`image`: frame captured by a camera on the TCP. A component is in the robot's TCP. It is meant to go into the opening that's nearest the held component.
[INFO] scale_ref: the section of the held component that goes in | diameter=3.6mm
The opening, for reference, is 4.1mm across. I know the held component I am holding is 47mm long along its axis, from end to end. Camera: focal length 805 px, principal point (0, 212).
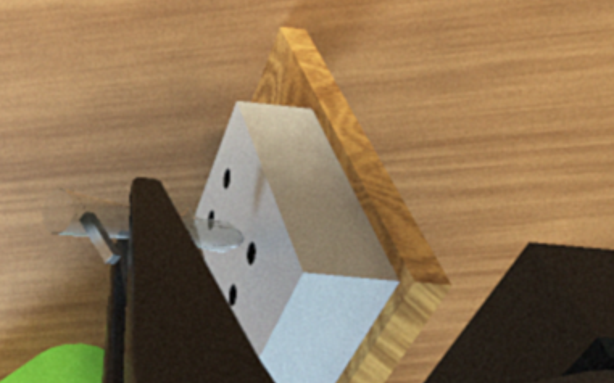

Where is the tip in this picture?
(239, 239)
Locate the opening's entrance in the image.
(251, 253)
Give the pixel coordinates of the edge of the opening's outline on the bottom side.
(250, 264)
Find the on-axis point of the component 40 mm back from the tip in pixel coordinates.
(88, 216)
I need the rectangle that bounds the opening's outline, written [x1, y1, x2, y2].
[247, 242, 255, 264]
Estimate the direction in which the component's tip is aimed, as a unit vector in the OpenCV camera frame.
[0.78, 0.11, 0.62]
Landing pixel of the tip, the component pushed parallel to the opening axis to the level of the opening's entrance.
(247, 239)
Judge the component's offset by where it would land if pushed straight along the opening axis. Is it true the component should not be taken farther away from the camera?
Yes
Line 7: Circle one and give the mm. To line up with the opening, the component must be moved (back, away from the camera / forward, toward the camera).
Forward, toward the camera, 2 mm
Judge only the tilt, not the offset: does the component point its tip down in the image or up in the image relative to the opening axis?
Down
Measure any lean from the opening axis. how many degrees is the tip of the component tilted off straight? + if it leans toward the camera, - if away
-34°
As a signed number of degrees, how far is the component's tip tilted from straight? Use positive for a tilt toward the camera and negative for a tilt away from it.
-34°
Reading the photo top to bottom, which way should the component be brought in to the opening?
Toward the bottom
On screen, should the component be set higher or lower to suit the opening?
lower
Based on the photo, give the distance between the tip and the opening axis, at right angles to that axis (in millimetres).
3 mm
